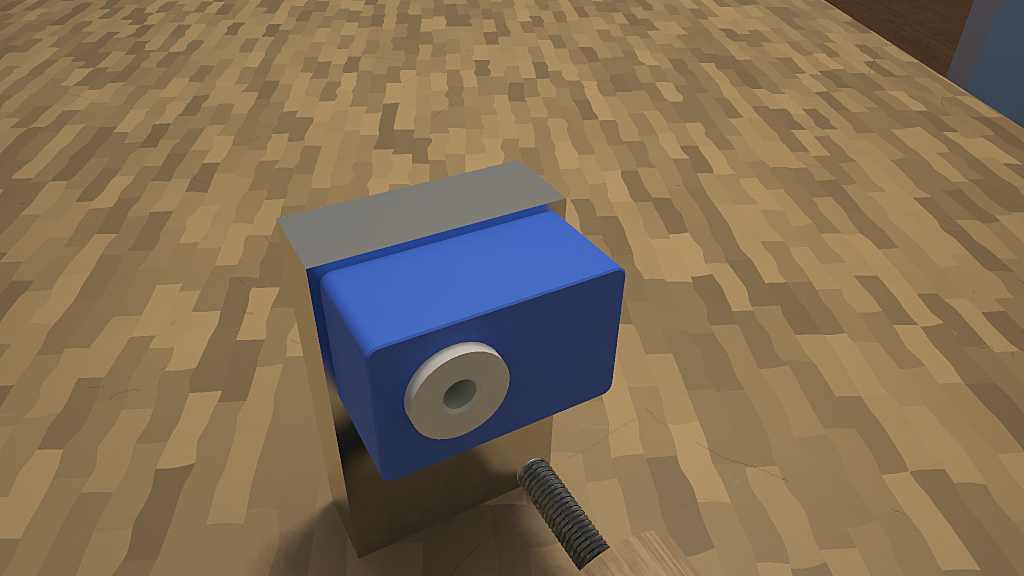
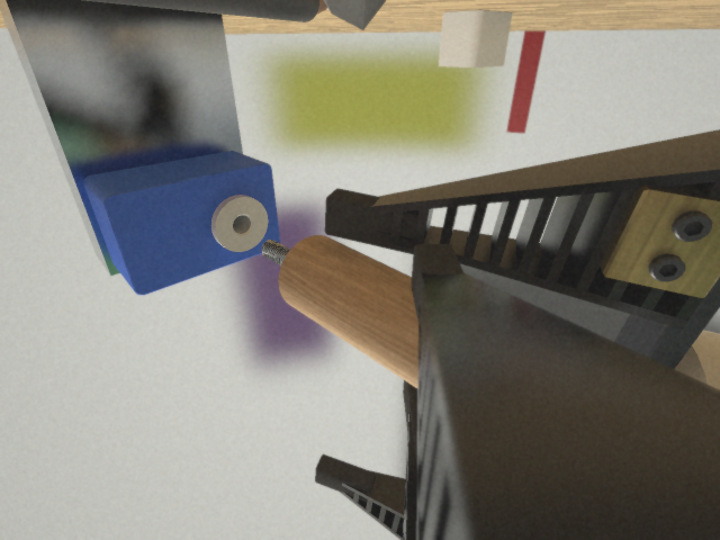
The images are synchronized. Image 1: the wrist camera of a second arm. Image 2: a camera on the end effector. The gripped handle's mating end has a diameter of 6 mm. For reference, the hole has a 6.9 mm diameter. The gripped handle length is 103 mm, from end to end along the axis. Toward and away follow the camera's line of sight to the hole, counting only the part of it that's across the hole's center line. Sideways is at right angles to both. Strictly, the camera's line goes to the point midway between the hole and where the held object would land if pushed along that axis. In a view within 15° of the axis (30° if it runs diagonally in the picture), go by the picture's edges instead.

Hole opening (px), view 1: [461, 396]
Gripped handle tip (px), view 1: [531, 469]
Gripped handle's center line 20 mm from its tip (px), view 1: [600, 567]
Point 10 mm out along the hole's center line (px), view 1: [486, 431]
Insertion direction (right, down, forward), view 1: [-0.49, -0.51, 0.70]
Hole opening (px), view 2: [242, 225]
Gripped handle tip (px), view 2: [269, 248]
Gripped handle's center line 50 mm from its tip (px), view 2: [381, 311]
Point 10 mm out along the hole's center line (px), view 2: [257, 233]
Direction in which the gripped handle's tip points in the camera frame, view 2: [-0.68, -0.33, 0.66]
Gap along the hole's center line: 21.4 mm
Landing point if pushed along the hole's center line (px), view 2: [237, 228]
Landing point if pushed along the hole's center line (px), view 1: [472, 390]
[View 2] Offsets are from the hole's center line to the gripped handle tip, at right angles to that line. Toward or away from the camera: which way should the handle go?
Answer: Away from the camera
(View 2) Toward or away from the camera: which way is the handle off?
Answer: Toward the camera
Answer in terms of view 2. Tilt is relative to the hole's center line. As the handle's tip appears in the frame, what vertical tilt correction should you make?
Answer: Tip tilted up
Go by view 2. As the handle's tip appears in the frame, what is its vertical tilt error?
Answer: Tip tilted down
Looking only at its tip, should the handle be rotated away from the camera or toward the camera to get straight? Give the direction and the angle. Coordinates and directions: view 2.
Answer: Toward the camera, 1.9°
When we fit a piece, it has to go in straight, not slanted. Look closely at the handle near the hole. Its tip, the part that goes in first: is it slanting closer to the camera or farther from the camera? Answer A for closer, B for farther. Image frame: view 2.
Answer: B
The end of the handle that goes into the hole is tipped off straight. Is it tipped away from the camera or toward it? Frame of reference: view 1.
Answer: toward
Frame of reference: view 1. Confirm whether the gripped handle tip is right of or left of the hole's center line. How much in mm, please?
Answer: Right, 2.3 mm
